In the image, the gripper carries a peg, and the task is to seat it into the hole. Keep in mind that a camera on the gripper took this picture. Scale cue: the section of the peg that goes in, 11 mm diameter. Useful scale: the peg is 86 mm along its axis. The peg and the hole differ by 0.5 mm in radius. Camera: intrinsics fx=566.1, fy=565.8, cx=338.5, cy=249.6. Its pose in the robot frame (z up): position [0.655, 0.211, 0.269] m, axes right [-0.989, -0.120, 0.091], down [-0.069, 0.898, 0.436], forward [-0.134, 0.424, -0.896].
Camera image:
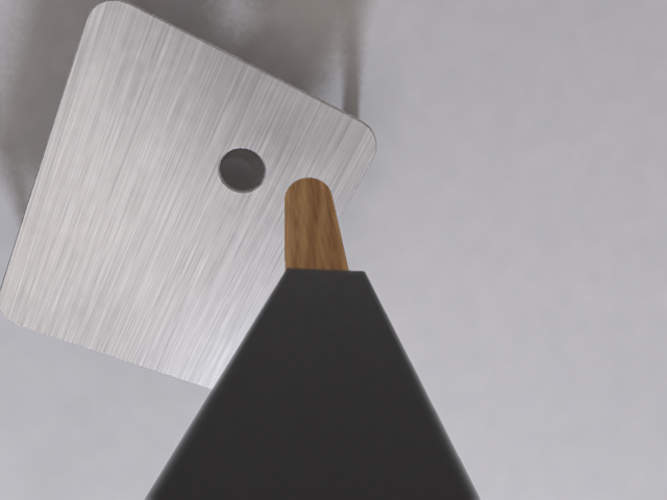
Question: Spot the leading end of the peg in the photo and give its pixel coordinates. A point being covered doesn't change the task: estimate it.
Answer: (308, 200)
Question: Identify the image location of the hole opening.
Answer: (242, 170)
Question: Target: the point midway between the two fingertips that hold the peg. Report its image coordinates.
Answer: (322, 346)
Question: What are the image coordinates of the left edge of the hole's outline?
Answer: (219, 169)
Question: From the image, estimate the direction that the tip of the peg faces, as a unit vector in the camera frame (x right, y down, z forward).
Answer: [-0.09, -0.44, 0.90]
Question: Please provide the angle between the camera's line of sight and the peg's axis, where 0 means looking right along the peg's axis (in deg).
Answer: 21.0
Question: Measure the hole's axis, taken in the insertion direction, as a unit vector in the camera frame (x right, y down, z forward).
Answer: [-0.09, -0.44, 0.90]
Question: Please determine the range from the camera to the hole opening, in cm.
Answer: 15.6 cm
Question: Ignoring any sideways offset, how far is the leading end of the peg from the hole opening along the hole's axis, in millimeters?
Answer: 27.0 mm
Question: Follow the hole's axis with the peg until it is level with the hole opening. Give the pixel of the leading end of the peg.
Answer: (304, 165)
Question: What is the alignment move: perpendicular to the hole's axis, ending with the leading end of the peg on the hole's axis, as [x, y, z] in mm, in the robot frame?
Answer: [16.6, 3.0, 0.0]
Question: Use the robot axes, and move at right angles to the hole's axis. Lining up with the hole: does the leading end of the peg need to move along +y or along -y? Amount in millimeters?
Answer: 3.0 mm +y
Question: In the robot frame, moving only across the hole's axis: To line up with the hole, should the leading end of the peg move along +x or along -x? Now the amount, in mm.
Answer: 16.6 mm +x
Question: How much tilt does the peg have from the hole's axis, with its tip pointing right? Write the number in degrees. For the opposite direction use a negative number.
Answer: 0.1
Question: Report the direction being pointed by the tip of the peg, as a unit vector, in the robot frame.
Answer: [0.00, 0.00, -1.00]
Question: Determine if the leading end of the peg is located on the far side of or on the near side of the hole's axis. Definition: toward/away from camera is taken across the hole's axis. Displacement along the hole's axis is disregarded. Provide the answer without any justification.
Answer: Near side
